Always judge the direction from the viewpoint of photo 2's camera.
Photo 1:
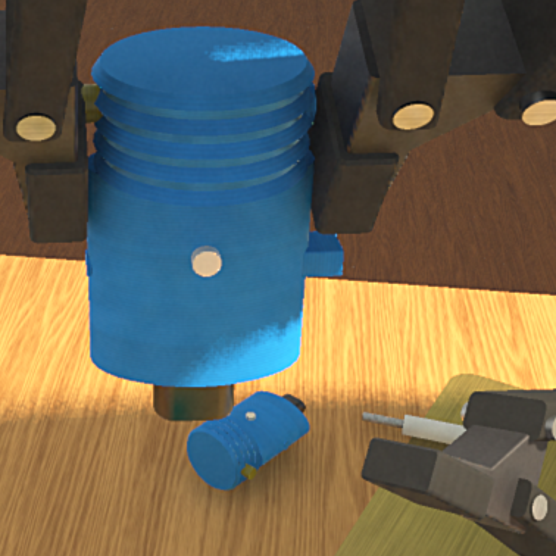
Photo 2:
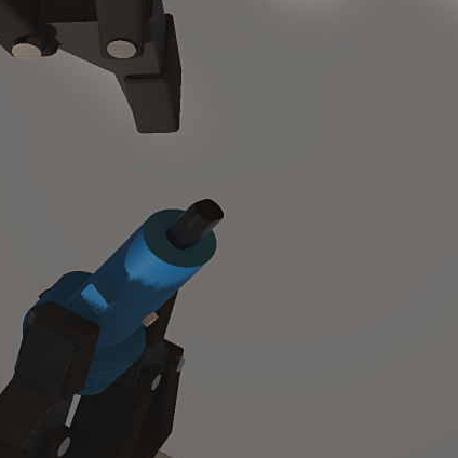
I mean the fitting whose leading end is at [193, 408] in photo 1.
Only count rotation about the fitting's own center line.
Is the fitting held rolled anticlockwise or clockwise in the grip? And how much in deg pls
0.0°
